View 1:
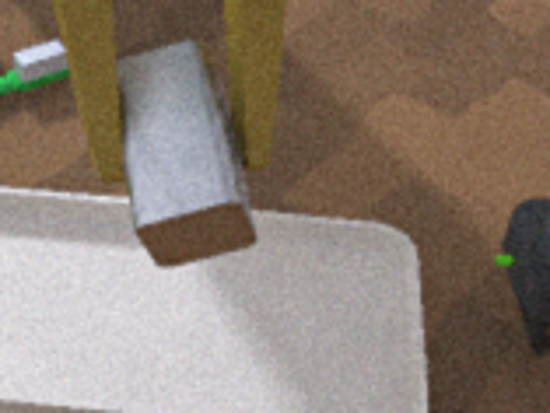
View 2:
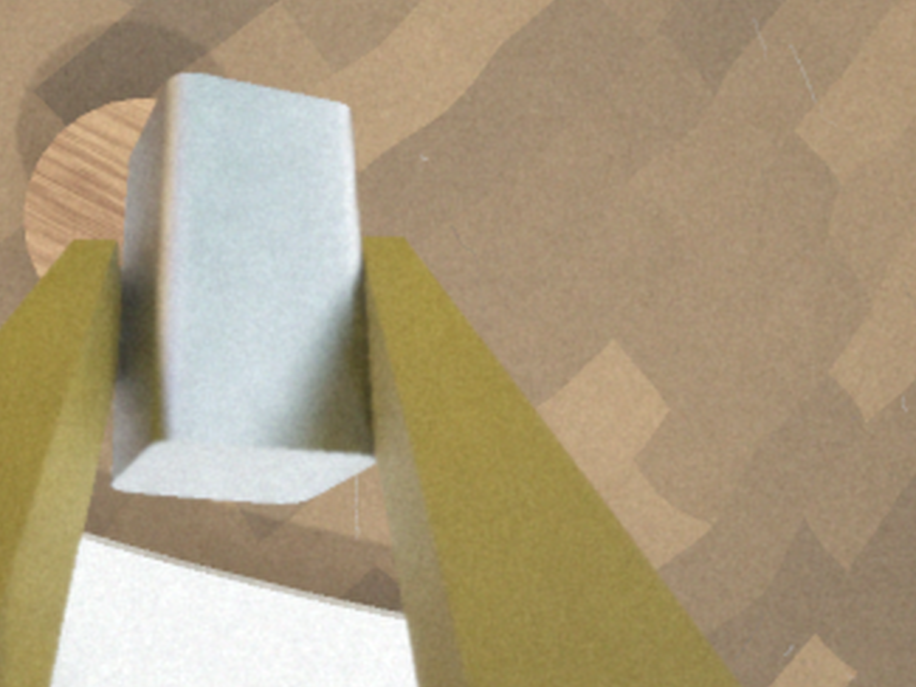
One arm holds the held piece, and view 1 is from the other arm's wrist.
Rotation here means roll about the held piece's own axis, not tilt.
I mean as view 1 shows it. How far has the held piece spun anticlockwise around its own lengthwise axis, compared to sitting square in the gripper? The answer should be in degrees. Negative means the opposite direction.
21
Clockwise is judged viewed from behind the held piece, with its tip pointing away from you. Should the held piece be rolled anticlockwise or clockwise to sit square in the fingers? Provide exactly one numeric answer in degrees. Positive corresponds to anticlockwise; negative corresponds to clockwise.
21
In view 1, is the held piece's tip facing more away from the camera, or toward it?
Toward
